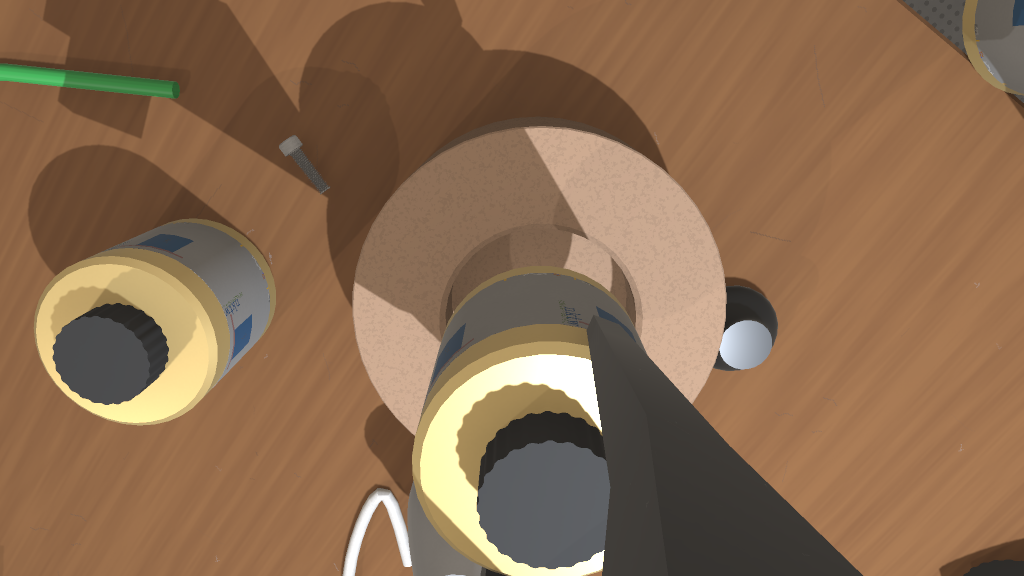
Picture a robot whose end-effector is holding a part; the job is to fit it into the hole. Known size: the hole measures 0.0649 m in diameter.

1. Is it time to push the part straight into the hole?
Yes. It's lined up and straight, so push it straight in.
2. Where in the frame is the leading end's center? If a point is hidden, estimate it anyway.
(539, 359)
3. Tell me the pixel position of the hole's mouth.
(540, 323)
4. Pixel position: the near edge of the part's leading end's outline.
(532, 271)
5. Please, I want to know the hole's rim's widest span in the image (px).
192 px
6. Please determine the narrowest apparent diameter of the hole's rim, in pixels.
179 px
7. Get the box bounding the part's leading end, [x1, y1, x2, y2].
[448, 271, 631, 440]
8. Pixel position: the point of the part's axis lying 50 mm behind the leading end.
(546, 446)
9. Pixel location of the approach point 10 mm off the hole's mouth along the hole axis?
(541, 334)
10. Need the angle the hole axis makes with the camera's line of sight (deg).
20°
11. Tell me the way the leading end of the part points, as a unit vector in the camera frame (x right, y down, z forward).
[0.00, -0.29, 0.96]
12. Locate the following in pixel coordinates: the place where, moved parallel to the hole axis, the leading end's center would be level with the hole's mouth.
(536, 322)
